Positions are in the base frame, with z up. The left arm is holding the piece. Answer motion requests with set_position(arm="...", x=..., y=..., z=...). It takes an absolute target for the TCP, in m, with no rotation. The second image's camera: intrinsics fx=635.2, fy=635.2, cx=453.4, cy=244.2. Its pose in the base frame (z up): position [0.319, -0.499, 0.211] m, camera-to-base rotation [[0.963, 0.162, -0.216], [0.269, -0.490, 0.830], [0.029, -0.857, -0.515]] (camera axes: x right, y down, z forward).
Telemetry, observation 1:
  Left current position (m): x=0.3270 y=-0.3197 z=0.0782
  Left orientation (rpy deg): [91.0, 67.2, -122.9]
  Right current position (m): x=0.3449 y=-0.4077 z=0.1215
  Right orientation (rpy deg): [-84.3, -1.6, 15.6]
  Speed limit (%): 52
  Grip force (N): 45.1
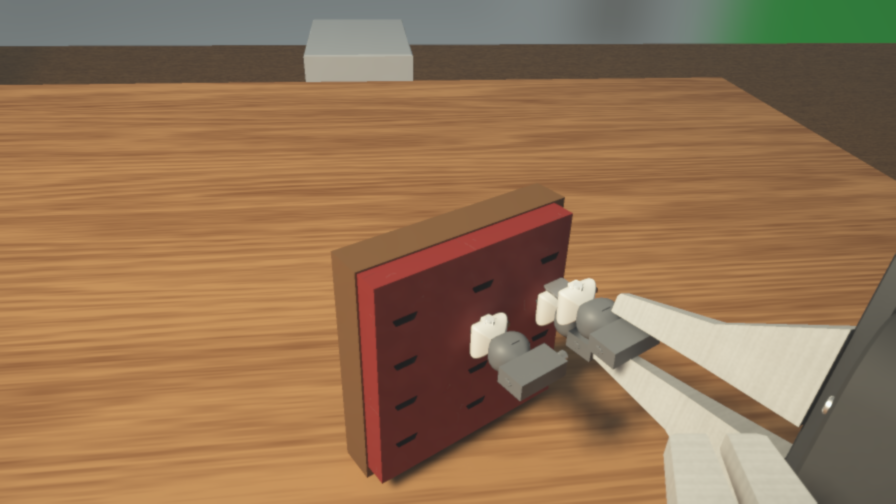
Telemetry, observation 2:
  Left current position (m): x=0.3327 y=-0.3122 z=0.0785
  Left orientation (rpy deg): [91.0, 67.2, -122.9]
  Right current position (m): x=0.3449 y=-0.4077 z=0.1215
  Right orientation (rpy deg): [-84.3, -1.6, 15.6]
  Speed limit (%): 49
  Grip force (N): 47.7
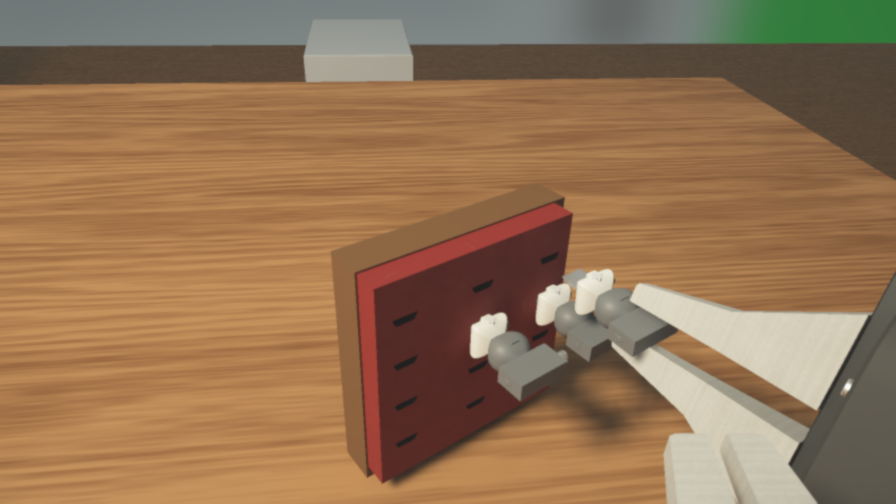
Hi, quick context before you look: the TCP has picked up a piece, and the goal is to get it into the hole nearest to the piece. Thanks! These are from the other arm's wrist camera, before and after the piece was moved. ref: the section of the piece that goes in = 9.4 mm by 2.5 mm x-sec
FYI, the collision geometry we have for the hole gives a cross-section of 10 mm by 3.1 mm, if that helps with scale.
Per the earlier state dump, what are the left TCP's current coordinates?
x=0.3327 y=-0.3122 z=0.0785
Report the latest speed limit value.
49%
